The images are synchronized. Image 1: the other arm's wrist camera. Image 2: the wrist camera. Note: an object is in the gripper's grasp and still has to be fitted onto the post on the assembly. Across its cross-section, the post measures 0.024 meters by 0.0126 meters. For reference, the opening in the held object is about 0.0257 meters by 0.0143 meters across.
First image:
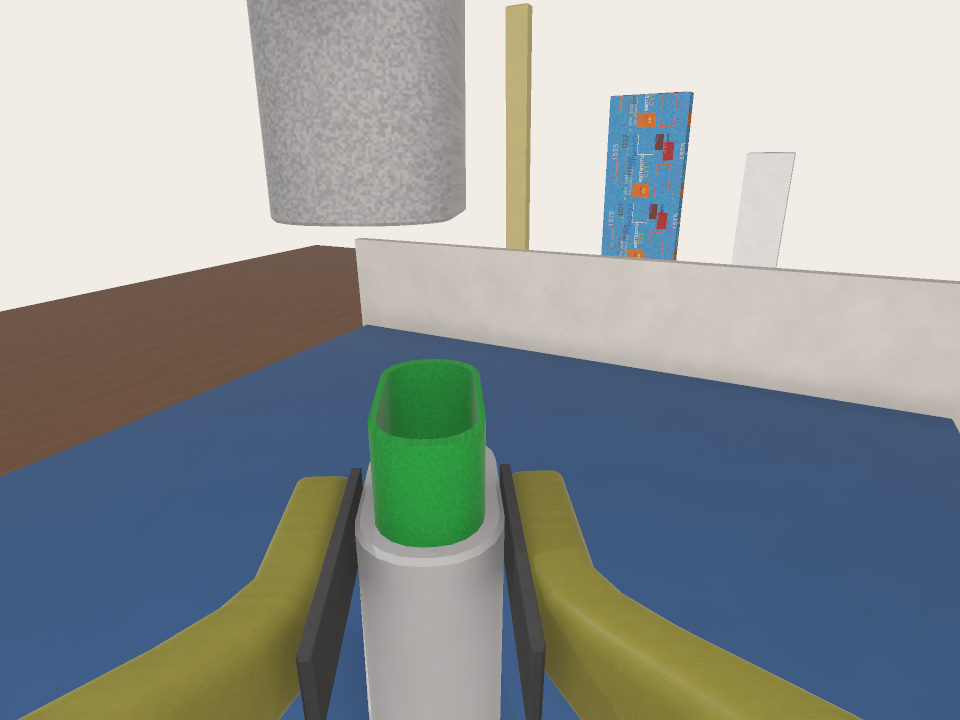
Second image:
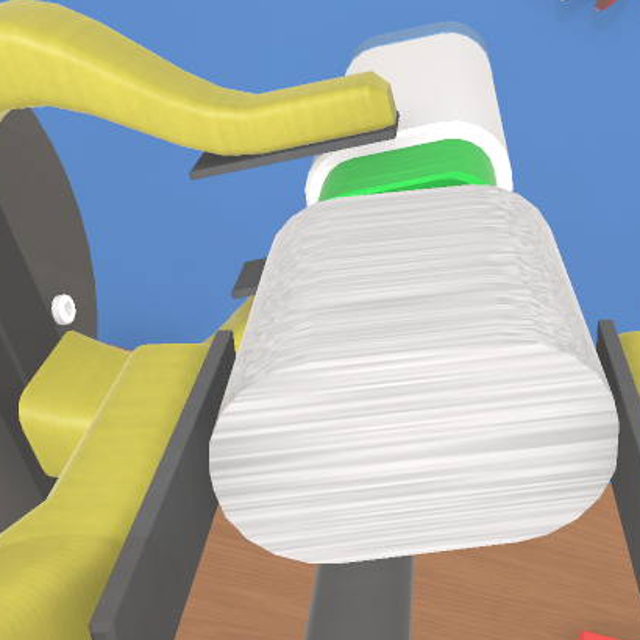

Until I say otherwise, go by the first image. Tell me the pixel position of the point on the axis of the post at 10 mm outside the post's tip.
(426, 313)
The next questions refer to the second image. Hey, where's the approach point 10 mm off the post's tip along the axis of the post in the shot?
(402, 266)
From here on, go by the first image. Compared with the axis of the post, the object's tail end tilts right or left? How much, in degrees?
0°
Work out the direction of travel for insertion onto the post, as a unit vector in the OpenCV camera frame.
[0.00, 0.93, 0.36]
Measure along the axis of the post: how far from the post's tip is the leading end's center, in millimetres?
20.3 mm
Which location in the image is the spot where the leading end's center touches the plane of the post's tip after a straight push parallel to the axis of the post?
(390, 387)
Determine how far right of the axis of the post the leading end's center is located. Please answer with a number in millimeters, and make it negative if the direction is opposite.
-4.5
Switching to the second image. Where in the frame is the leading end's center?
(413, 269)
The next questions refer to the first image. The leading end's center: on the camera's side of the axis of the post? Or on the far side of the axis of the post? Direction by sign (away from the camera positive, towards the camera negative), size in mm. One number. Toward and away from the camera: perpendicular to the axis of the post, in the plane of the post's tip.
3.0
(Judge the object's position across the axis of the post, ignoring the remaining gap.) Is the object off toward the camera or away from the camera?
away from the camera
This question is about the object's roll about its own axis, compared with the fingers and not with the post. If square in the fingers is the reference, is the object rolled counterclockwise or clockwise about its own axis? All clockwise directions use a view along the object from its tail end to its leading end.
Counterclockwise
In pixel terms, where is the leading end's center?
(380, 214)
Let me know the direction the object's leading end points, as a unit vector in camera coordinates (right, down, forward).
[0.00, 0.95, 0.32]
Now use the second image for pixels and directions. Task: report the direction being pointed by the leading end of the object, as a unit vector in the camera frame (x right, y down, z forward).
[-0.09, -0.36, 0.93]
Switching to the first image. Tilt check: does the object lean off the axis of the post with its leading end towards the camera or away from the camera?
Towards
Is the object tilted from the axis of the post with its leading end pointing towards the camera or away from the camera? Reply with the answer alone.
Towards
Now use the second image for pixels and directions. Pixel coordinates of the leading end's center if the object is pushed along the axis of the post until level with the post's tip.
(418, 190)
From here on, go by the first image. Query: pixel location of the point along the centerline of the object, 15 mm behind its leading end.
(372, 59)
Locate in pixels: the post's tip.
(428, 395)
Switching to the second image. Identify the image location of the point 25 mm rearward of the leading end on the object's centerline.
(417, 426)
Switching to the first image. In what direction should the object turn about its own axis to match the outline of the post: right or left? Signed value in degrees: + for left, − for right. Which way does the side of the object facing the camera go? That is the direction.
-7
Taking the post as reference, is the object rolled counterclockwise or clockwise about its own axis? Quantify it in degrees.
Clockwise, 7°
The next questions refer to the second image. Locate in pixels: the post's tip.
(406, 228)
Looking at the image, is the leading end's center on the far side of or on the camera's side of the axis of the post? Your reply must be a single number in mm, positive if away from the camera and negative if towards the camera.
-5.3
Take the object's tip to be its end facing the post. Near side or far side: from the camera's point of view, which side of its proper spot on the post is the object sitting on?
Near side
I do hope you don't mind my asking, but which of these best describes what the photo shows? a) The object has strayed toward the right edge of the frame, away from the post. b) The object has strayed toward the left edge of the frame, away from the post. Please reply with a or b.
a
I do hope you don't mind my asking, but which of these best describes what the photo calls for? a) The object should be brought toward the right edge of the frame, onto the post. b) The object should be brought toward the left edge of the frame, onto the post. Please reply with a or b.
b
